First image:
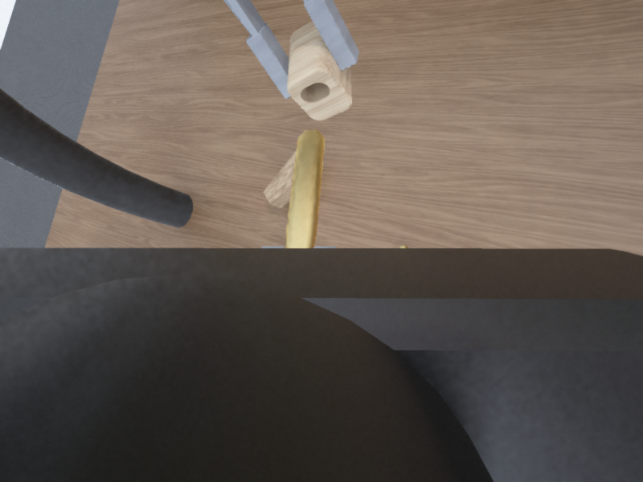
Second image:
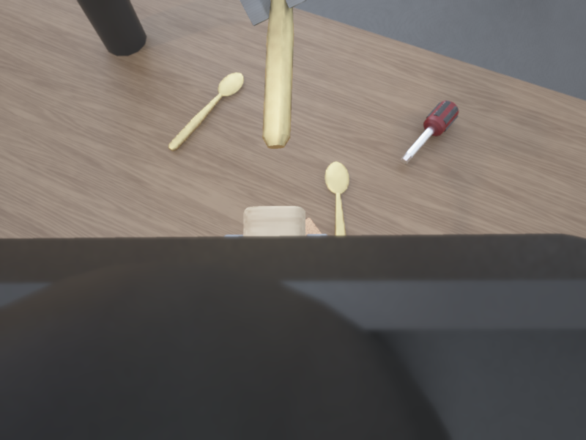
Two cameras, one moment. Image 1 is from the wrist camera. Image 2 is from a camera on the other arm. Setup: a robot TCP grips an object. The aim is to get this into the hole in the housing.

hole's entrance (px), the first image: [315, 93]
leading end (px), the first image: [311, 133]
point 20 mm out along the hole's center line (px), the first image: [314, 125]
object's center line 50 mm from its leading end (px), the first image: [301, 231]
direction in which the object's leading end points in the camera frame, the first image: [0.07, -0.88, 0.47]
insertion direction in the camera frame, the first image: [0.01, -0.89, 0.45]
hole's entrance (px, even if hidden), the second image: [276, 210]
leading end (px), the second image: [275, 147]
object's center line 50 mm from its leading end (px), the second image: [280, 33]
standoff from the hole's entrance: 26 mm
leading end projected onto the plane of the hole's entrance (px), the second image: [275, 209]
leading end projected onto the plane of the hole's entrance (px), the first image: [313, 90]

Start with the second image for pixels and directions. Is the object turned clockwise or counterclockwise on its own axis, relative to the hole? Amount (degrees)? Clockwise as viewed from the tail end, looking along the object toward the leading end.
clockwise, 23.9°

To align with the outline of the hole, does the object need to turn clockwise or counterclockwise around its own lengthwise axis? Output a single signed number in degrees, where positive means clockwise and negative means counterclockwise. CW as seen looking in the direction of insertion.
-23.9

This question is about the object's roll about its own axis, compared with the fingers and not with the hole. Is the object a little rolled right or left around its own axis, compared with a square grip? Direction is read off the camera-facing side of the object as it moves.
right

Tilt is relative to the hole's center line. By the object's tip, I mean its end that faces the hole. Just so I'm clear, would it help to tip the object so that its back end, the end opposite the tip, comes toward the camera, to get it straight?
No

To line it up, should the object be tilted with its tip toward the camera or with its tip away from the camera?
Tilt it 3.0° with its tip toward the camera.

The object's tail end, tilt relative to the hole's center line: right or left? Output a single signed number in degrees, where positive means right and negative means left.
+2.1

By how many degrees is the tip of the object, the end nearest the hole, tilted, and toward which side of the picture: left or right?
2.1° to the left
